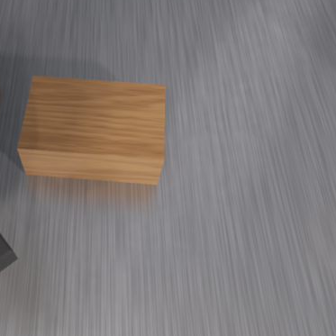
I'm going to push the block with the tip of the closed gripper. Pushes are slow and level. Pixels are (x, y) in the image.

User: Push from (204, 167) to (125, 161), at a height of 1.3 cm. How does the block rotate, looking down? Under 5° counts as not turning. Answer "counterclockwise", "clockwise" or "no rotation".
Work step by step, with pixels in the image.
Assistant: In the image, it goes mostly left.
The center of mass is at (94, 130).
The push's line passes below the center of mass.
Pushing left, below the center of mass, turns it clockwise.
Answer: clockwise
